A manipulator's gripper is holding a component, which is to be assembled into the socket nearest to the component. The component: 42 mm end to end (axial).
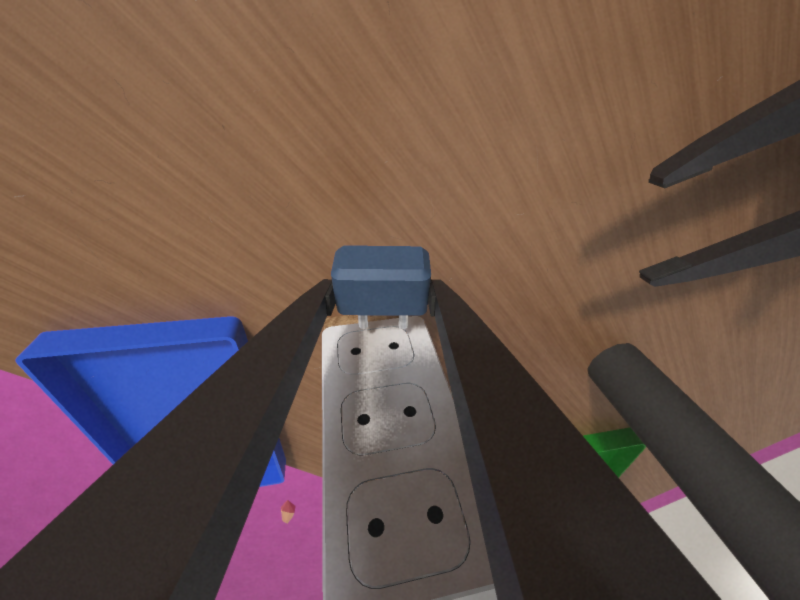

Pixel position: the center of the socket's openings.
[375, 348]
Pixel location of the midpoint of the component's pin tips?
[383, 326]
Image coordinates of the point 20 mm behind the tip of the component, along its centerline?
[382, 296]
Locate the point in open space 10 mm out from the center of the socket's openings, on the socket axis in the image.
[373, 333]
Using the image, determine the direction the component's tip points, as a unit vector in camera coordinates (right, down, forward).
[-0.02, 0.70, 0.71]
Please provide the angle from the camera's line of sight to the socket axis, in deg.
45
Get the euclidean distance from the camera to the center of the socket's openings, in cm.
16.7 cm
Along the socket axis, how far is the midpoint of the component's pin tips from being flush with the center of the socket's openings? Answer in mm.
12.8 mm
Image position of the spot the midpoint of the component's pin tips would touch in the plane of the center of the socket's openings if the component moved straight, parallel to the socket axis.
[384, 345]
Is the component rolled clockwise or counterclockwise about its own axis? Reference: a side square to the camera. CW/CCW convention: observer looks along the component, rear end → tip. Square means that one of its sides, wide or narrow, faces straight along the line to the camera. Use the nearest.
Clockwise
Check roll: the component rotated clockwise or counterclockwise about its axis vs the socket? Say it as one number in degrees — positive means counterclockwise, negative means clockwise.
-10
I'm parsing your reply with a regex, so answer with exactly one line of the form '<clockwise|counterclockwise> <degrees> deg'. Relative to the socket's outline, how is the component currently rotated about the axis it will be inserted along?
clockwise 10 deg
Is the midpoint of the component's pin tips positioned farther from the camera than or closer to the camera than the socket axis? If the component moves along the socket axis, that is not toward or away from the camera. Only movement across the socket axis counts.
Farther
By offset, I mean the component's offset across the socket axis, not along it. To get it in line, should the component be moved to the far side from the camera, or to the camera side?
To the camera side, 1.8 mm.
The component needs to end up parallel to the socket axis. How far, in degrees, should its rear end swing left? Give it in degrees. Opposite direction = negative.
1
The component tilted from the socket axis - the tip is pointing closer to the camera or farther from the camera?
Farther
